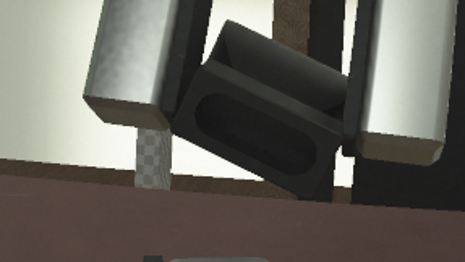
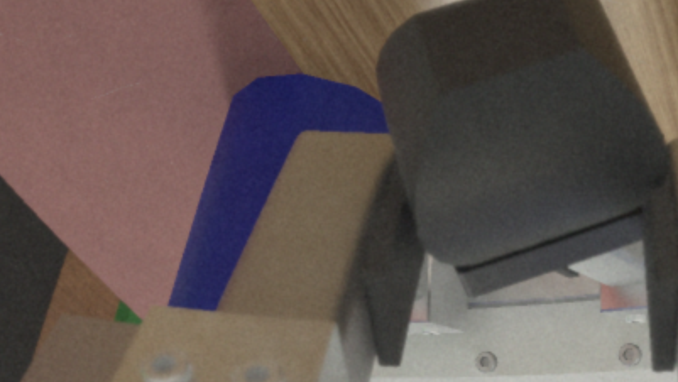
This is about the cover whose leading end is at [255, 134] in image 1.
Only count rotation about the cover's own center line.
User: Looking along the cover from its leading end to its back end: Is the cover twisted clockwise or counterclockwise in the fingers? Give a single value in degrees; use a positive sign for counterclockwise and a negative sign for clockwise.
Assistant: -20
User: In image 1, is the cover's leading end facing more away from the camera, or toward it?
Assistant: Toward
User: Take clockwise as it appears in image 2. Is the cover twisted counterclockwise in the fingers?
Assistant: Yes
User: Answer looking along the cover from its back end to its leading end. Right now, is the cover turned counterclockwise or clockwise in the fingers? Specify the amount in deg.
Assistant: Counterclockwise, 20 degrees
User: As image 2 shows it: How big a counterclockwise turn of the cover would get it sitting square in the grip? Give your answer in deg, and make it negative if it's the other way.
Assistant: -20
